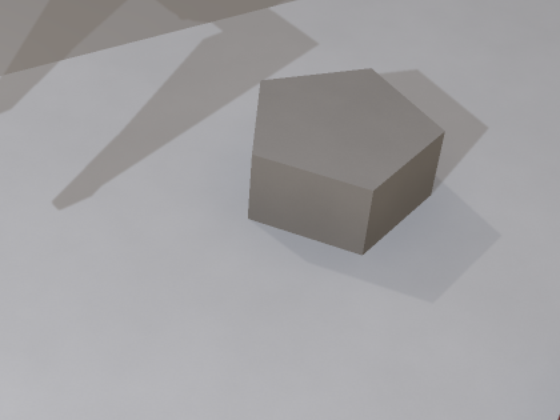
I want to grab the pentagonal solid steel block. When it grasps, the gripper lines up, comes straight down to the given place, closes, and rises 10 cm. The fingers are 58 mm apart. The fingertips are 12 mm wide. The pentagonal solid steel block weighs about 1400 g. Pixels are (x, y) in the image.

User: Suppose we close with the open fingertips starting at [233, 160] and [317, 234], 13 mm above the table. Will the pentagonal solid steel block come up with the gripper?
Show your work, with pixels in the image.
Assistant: Way in: clear.
The fingers overlap it by 24 mm from their tips.
They meet a corner or a slope.
That's too steep for friction to hold.
Answer: No.
